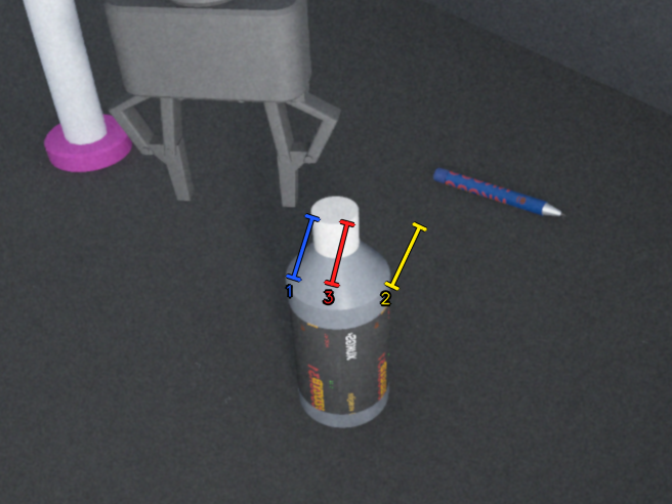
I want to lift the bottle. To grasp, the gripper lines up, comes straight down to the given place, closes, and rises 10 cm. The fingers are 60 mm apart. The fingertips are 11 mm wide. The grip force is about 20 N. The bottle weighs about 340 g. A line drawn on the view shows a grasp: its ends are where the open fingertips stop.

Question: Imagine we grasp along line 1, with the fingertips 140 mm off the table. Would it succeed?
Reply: No.
